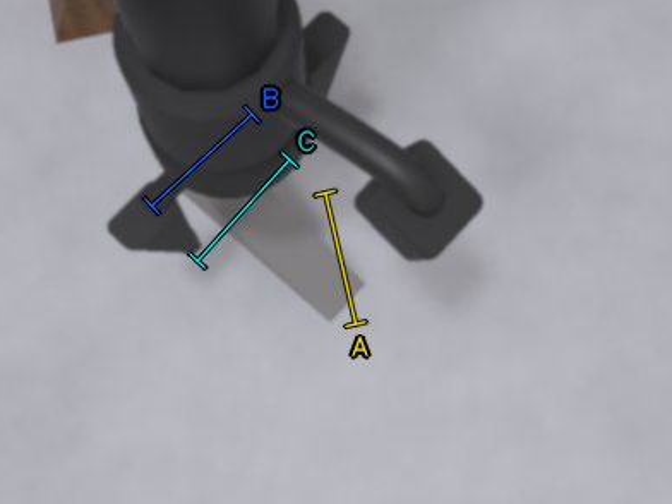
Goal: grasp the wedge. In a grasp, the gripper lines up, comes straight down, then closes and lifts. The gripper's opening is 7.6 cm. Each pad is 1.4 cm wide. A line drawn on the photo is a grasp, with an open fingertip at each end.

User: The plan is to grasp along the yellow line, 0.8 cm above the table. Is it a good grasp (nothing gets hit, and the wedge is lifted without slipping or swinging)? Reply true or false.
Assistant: false
